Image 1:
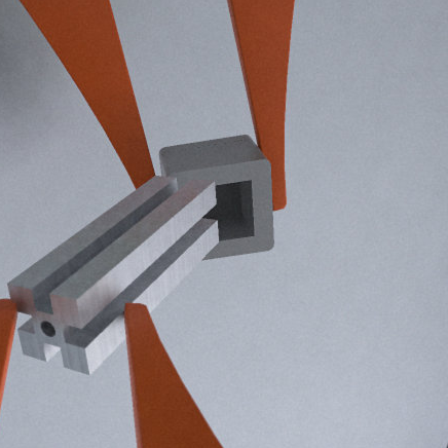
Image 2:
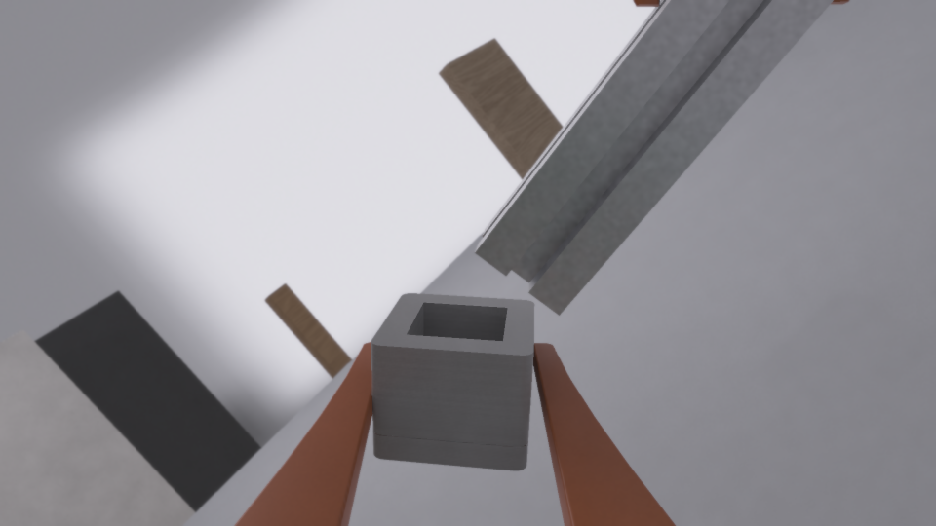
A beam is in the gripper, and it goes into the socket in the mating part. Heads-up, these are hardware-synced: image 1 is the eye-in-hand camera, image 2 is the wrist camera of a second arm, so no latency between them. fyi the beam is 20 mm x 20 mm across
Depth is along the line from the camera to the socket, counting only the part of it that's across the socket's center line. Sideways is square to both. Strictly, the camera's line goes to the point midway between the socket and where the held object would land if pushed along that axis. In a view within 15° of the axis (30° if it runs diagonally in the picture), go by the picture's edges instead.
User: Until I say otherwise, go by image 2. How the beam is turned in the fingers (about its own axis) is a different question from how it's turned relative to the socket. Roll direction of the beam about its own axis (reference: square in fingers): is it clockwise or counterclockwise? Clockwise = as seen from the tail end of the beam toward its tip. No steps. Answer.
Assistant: Counterclockwise
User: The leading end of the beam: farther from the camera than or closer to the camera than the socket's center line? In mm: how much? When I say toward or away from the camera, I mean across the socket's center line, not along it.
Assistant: 12.2 mm closer
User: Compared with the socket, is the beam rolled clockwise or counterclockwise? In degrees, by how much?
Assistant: 1° clockwise
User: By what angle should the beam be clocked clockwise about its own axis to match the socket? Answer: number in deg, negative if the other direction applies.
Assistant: -1
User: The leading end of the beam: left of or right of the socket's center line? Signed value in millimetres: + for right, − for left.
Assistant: 12.5
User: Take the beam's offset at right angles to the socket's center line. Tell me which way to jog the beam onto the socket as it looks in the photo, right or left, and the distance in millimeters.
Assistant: Left, 12.5 millimeters
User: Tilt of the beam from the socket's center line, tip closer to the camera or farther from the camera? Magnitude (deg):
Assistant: 5° farther
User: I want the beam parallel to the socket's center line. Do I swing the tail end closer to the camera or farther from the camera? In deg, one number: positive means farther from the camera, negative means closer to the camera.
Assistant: 5
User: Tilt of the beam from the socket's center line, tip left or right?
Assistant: Left
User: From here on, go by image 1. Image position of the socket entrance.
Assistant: [222, 213]
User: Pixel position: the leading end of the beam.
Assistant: [186, 208]
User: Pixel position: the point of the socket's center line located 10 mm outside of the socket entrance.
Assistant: [228, 225]
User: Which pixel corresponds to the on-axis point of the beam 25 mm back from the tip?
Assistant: [146, 243]
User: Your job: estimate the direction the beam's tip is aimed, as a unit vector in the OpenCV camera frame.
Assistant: [0.56, -0.41, 0.72]
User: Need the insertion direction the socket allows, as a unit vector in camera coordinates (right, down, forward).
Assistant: [-0.01, -0.43, 0.90]
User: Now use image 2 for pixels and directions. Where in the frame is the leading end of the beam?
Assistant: [519, 268]
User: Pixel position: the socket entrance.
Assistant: [460, 320]
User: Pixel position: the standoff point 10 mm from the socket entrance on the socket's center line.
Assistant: [461, 279]
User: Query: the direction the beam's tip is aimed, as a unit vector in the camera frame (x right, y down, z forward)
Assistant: [-0.58, 0.75, 0.31]
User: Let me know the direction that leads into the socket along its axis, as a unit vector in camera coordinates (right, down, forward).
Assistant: [-0.03, 0.96, 0.27]
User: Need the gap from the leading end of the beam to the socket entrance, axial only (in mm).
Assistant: 16.6
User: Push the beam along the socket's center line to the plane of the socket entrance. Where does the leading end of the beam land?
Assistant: [515, 343]
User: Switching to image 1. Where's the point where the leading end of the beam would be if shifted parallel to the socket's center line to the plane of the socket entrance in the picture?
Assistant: [179, 188]
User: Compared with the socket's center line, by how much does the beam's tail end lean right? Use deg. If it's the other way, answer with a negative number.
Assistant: -33
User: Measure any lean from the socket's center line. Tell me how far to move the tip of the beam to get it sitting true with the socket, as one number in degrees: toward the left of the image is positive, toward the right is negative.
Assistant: 33°
